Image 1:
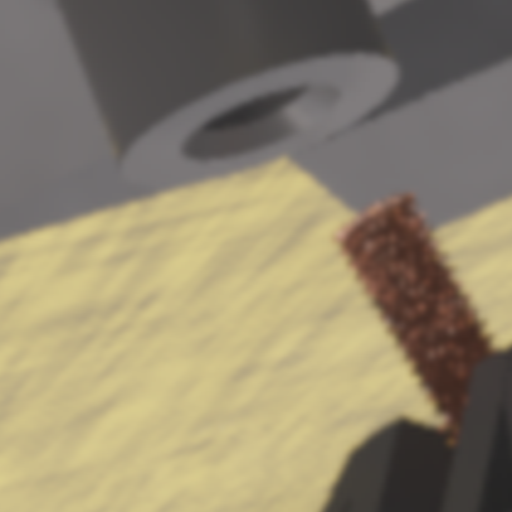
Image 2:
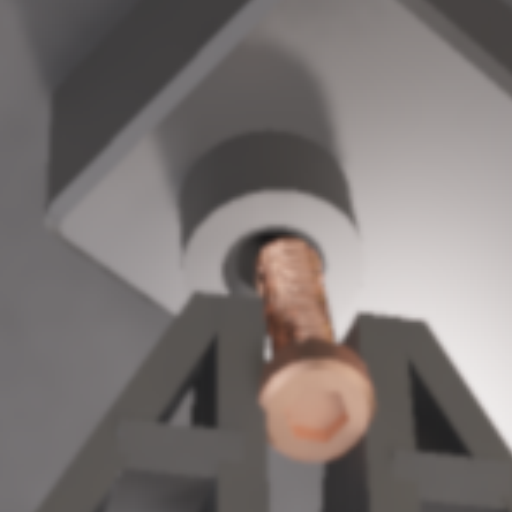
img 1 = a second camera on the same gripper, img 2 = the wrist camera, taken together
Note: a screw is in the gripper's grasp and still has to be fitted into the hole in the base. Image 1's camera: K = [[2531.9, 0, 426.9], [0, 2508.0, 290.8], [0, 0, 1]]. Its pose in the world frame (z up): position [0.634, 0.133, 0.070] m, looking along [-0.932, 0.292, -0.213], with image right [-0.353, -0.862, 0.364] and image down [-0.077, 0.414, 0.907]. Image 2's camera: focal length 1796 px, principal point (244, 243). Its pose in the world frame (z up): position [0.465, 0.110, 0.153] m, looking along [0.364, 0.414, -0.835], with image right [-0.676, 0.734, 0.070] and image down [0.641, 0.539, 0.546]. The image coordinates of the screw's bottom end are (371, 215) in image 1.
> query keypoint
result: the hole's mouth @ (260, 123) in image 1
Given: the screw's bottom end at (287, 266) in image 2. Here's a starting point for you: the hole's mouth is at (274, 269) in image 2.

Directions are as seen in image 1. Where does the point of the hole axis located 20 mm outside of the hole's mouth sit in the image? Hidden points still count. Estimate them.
(403, 484)
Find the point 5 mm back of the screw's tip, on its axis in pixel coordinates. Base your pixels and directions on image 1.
(419, 298)
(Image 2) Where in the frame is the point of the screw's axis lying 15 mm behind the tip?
(305, 357)
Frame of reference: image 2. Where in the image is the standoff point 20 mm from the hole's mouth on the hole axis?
(297, 423)
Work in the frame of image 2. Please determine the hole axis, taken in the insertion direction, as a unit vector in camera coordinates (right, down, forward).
[-0.07, -0.55, 0.83]
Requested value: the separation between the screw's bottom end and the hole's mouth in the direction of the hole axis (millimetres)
6.0 mm
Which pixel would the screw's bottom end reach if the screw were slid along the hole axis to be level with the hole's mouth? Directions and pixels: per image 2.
(281, 224)
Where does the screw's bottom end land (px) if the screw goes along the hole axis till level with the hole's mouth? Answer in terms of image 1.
(330, 111)
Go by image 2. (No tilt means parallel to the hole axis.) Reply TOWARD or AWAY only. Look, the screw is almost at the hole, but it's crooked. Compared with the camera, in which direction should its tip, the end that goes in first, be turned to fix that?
TOWARD
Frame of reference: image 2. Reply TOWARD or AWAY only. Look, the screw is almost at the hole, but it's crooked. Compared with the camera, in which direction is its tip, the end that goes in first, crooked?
AWAY
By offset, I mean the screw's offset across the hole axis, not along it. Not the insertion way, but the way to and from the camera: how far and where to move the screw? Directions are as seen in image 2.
4.2 mm farther from the camera
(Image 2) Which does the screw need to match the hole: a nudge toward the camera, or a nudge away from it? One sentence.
It needs a nudge away from the camera.
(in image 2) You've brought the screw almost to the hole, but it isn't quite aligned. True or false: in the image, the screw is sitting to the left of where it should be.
False
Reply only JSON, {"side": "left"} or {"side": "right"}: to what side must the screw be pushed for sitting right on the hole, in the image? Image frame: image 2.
{"side": "left"}
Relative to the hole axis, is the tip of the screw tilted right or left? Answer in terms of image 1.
Left
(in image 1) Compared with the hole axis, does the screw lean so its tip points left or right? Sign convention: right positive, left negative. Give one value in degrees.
-8
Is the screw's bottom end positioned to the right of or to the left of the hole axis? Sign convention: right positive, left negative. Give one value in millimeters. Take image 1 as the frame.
3.5
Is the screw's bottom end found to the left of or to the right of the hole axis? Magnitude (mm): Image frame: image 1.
Right, 3.5 mm
